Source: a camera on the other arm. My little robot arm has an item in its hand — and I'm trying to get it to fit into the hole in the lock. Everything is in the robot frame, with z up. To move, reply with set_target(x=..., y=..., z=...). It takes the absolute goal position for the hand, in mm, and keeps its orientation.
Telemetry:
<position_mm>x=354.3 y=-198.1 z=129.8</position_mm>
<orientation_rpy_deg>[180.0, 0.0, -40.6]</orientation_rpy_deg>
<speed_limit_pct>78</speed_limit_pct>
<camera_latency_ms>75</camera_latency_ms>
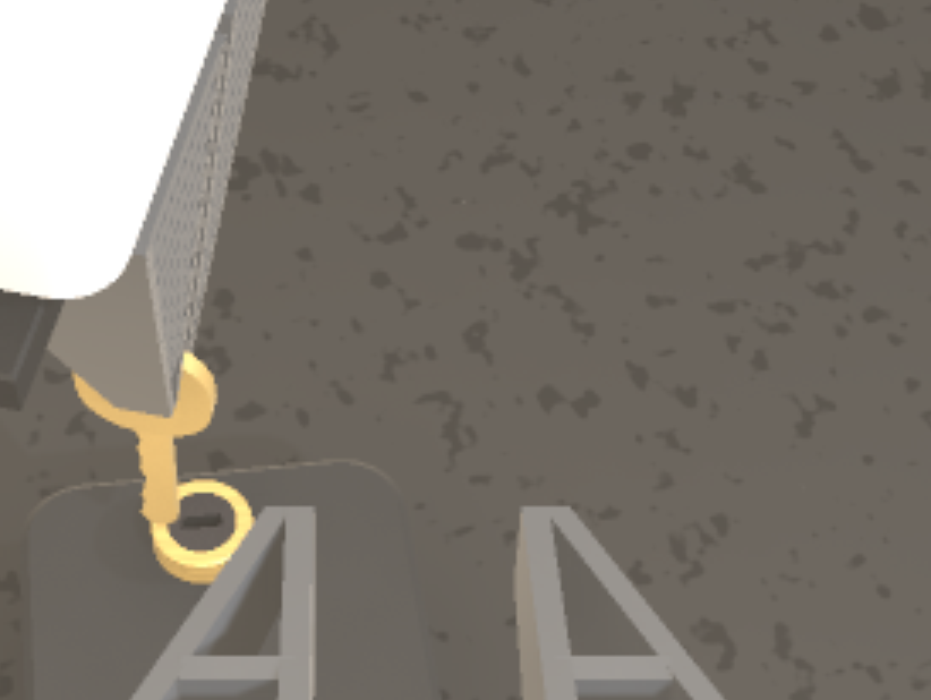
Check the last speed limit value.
78%
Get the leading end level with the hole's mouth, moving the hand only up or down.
set_target(x=354.3, y=-198.1, z=117.2)
